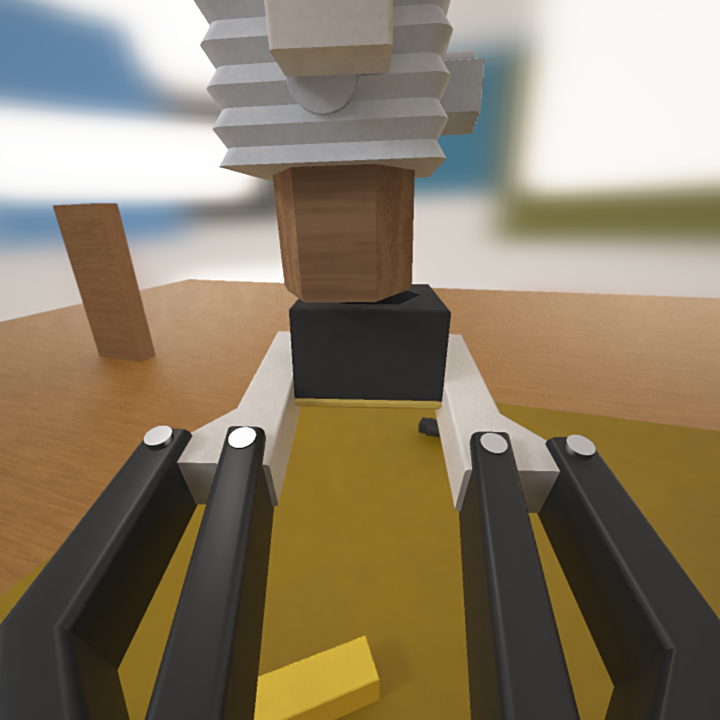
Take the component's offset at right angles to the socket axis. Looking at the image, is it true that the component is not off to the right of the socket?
Yes
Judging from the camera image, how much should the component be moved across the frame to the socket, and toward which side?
4.9 mm toward the right
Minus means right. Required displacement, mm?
-4.9 mm
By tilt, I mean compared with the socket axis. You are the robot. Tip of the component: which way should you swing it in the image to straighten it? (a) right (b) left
b
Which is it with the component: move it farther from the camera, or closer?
Move it farther from the camera, 19.6 mm.
